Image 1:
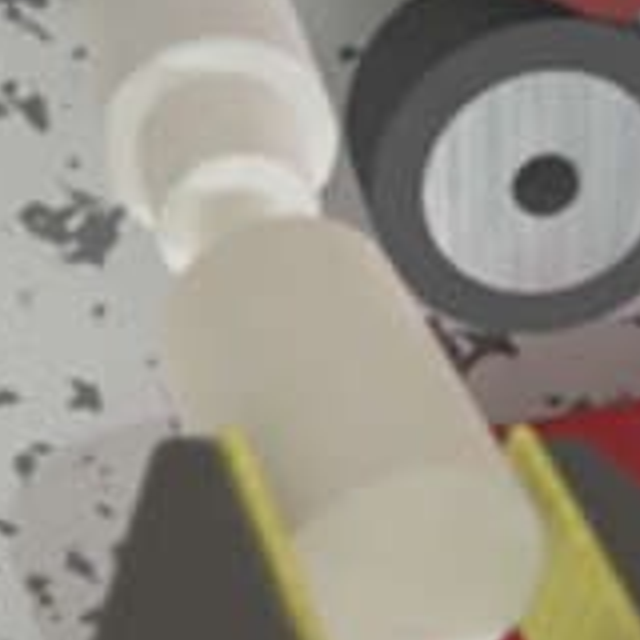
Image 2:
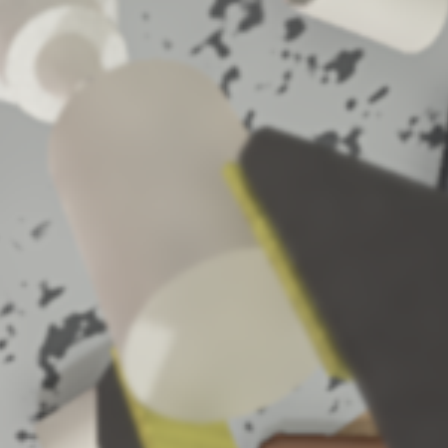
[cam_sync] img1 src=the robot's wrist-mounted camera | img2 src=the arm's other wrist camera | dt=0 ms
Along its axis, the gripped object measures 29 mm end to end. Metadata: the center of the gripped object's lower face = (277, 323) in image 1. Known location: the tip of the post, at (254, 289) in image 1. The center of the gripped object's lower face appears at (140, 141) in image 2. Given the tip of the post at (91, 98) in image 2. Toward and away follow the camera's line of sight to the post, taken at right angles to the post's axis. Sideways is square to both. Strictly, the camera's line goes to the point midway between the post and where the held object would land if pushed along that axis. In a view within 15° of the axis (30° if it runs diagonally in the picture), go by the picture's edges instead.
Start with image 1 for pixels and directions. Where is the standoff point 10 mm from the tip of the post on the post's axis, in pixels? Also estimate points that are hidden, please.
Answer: (271, 363)

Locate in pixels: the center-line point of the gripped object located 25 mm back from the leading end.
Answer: (383, 545)

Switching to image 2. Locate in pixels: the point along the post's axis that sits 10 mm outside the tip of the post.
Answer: (121, 139)

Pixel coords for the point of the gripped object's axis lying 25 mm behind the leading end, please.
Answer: (219, 306)

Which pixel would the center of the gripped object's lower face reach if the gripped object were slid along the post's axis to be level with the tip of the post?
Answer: (113, 106)

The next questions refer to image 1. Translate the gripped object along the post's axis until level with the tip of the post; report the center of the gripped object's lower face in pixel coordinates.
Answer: (261, 260)

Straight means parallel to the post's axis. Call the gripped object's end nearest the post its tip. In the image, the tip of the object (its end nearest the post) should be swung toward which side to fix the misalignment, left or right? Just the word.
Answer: right

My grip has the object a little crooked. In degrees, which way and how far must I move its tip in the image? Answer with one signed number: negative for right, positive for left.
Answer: -8.3°

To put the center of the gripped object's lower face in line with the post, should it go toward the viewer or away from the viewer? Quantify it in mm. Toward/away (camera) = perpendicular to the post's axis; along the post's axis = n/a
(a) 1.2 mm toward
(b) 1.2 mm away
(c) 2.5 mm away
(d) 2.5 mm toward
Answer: c
